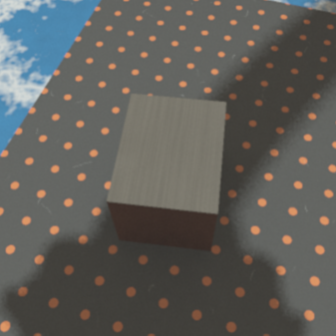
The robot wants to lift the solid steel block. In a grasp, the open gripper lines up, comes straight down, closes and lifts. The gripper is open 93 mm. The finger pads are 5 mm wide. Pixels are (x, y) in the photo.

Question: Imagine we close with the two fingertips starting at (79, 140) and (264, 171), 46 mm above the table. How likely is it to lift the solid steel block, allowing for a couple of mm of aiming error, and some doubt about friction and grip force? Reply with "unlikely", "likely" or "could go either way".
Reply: could go either way
